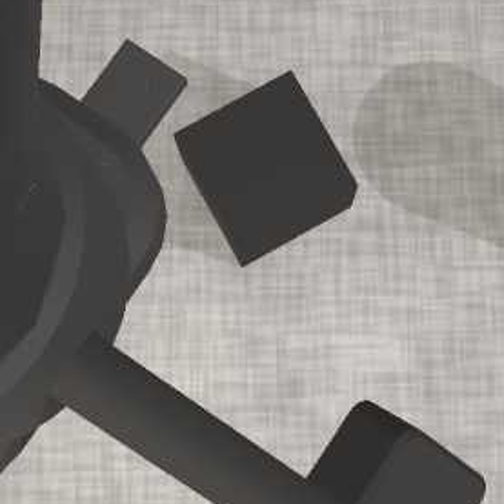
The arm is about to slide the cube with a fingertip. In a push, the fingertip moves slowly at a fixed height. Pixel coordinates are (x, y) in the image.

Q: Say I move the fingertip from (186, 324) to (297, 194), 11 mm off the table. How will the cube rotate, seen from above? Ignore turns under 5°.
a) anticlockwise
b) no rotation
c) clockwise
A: a
